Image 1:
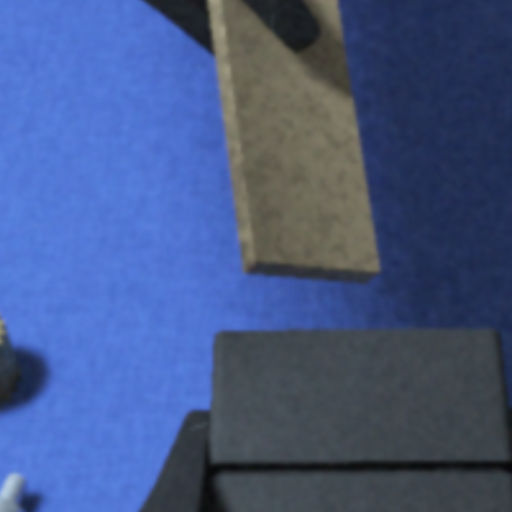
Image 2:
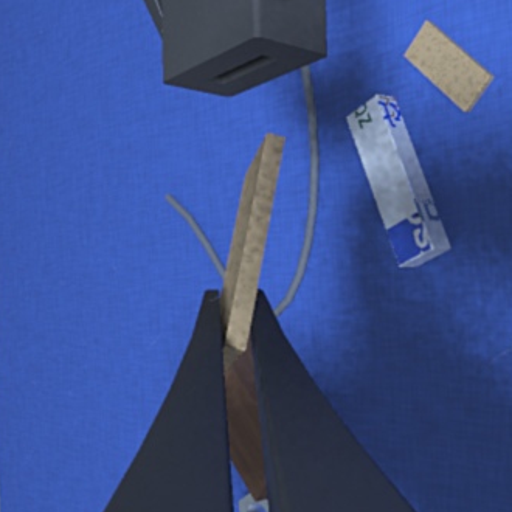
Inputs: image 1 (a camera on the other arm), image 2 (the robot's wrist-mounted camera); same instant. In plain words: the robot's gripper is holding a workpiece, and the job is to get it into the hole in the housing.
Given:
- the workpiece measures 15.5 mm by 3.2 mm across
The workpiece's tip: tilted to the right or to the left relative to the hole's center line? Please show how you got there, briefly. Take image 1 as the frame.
Tip at x=312, y=274
20 mm back along its center line: x=289, y=113
If it were straight, that would be at x=311, y=151
The difference has a component of 19.5 px to the left
At about 8.57 px/mm, that's 19.5 / 8.57 = 2.3 mm
Its tail end leans asin(2.3 / 20) = 7° that way, so its tip points to the right
Answer: right

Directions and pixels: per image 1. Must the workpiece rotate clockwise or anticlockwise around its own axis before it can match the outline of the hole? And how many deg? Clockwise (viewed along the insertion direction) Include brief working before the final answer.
Across its tip, its midline runs from x=249, y=268 to x=373, y=279
Matched to the hole, that would run from x=242, y=282 to x=382, y=266
So it's rolled about 26° anticlockwise
Answer: clockwise, 26°

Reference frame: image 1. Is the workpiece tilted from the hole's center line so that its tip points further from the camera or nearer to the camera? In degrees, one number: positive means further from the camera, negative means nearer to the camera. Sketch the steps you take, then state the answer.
Tip at x=312, y=274
20 mm back along its center line: x=289, y=113
If it were straight, that would be at x=311, y=151
The difference has a component of 45.8 px nearer to the camera
At about 6.63 px/mm, that's 45.8 / 6.63 = 6.9 mm
Its tail end leans asin(6.9 / 20) = 20° that way, so its tip points further from the camera
Answer: 20

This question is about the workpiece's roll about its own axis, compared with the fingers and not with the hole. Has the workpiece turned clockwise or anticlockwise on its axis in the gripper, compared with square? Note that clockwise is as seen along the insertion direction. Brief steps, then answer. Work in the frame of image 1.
Across its tip, its midline runs from x=249, y=268 to x=373, y=279
Square in the fingers, that would run from x=256, y=263 to x=366, y=284
So it's rolled about 11° clockwise
Answer: clockwise

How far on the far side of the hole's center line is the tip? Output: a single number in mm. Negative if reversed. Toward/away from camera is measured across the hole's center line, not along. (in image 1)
1.2

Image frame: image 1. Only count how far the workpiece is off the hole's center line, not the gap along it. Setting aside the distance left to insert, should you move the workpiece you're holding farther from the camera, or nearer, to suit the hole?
Nearer
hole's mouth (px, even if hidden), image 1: x=355, y=380
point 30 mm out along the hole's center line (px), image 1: x=348, y=178
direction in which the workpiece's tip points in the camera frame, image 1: [0.13, 0.95, -0.28]
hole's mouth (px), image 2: x=241, y=70
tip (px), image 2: x=264, y=156
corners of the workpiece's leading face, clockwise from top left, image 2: x=267, y=131, x=285, y=136, x=261, y=179, x=245, y=175
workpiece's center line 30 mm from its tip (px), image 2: x=232, y=317
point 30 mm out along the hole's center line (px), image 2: x=244, y=238
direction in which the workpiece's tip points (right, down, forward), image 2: [0.18, -0.91, 0.37]
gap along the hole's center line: 16.2 mm
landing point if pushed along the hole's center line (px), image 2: x=262, y=64
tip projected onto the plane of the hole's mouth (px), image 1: x=314, y=388

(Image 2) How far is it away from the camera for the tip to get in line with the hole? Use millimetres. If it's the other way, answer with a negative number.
2.5

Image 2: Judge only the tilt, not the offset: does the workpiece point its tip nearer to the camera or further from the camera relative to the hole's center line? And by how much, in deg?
further, 18°

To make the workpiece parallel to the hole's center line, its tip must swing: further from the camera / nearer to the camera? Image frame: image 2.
nearer
